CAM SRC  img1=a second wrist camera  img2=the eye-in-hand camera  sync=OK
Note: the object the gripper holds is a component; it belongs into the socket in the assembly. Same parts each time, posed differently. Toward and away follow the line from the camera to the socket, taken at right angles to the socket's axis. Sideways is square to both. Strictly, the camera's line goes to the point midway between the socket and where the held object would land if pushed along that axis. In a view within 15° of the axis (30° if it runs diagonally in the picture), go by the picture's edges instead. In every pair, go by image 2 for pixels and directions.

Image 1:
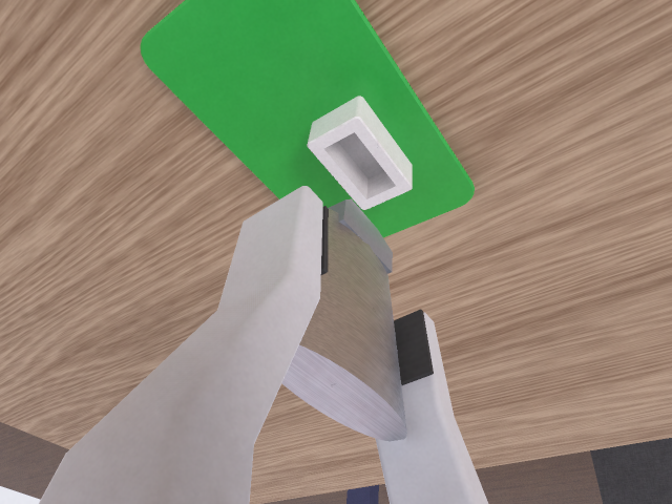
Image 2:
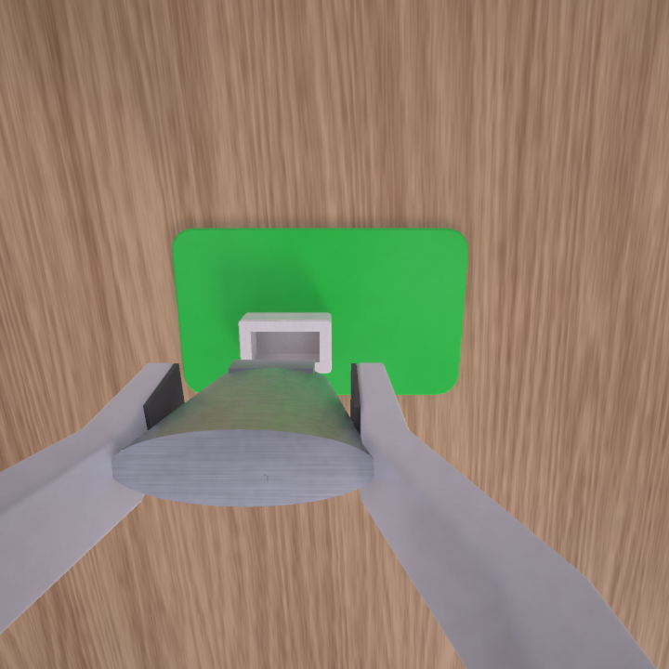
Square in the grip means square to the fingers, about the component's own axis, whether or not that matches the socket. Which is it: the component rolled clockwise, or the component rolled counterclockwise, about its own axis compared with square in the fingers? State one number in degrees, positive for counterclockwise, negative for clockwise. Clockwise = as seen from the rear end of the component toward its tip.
0
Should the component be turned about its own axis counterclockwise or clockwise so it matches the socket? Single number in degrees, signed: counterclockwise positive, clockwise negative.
0
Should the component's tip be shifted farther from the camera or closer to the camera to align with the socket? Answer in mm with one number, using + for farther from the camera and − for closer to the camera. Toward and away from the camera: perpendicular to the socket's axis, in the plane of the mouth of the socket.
0.0
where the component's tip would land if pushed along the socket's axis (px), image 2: (285, 347)

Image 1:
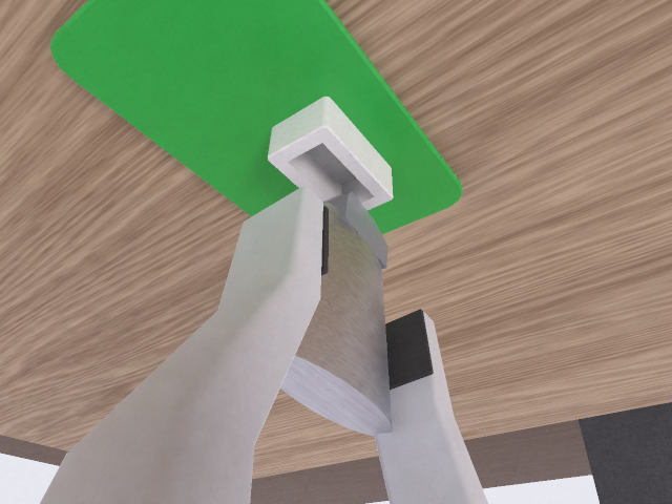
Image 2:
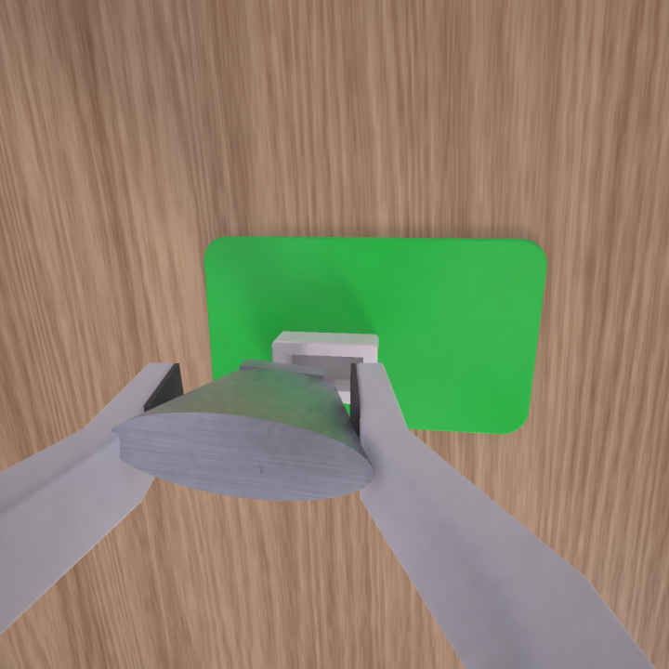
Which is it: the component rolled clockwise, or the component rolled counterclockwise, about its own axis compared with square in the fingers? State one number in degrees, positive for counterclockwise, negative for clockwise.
-6
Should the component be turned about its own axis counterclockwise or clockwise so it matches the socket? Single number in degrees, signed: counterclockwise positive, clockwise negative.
+6
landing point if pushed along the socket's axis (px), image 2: (290, 371)

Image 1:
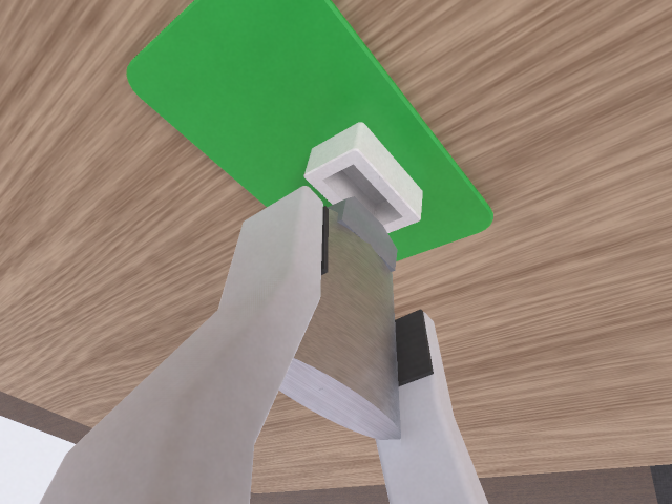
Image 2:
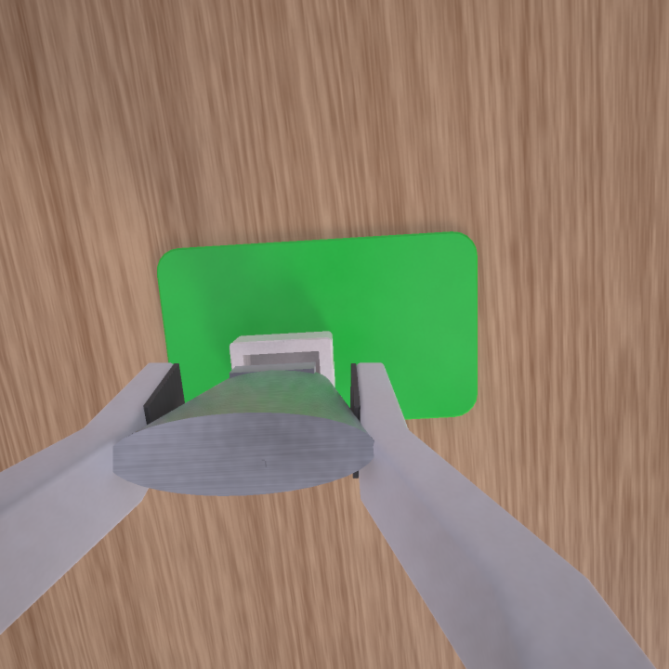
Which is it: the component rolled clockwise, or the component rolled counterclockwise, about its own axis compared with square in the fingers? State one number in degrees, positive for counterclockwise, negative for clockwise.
+3
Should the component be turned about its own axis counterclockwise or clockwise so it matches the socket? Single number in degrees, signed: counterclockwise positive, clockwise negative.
0
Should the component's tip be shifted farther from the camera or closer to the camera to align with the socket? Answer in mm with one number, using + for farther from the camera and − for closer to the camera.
0.0
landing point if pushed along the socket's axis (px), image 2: (282, 370)
